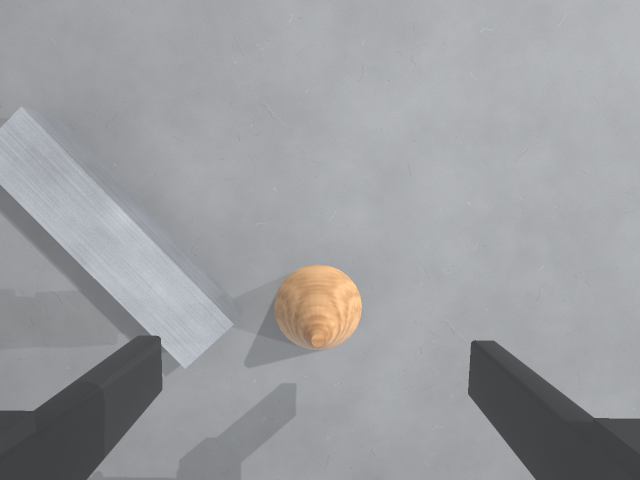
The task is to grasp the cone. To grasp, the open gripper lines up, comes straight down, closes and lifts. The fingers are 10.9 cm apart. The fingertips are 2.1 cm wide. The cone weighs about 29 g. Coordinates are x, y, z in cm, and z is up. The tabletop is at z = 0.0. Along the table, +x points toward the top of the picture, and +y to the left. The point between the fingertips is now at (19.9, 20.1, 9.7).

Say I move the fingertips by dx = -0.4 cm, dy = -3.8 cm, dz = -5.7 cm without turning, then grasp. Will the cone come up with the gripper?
Yes.
